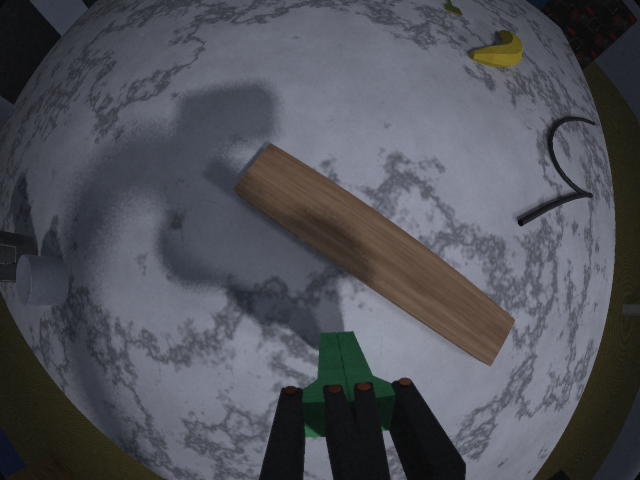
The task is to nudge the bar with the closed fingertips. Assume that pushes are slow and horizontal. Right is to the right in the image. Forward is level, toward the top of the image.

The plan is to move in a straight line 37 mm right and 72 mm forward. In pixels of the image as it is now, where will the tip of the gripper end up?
(399, 219)

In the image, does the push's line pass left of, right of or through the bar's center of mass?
Left of it

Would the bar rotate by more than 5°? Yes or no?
Yes
